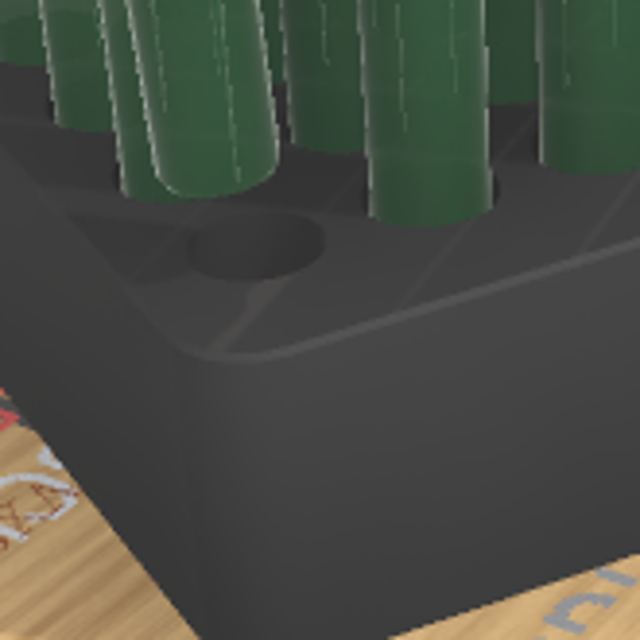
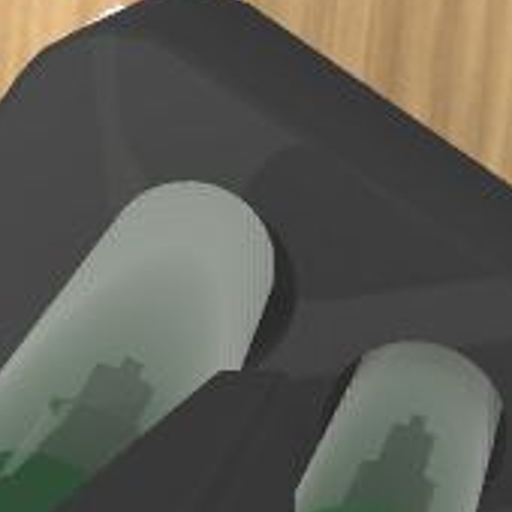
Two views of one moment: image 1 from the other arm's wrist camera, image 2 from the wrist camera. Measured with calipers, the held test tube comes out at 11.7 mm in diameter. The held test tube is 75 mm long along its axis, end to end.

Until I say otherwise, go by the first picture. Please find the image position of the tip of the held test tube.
(219, 172)

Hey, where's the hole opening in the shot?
(255, 245)

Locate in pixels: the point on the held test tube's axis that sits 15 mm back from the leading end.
(194, 13)

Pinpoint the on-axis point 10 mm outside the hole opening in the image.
(246, 147)

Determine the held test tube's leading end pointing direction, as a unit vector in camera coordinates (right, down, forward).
[0.15, 0.74, 0.65]

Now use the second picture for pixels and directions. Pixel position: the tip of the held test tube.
(190, 261)

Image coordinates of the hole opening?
(202, 289)

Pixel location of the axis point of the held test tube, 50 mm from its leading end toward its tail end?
(91, 439)

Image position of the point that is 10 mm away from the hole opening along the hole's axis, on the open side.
(178, 316)

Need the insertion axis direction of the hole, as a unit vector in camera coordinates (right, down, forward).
[-0.02, -0.19, 0.98]

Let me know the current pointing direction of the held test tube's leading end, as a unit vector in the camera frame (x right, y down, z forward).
[-0.09, -0.19, 0.98]

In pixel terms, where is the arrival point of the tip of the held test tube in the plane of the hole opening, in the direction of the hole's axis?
(211, 239)

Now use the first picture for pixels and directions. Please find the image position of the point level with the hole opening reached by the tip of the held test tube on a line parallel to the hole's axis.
(228, 262)

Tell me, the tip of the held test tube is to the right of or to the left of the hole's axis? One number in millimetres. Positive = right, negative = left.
-3

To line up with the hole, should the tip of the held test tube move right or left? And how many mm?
right, 3 mm

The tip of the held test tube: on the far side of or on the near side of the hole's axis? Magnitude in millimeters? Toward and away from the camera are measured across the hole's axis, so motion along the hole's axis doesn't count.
near side, 3 mm

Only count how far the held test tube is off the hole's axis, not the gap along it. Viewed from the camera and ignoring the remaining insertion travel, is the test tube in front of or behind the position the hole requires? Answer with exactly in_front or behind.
in_front

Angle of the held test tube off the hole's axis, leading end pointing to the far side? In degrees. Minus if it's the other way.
-2.3

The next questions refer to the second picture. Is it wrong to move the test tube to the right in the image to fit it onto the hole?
Yes
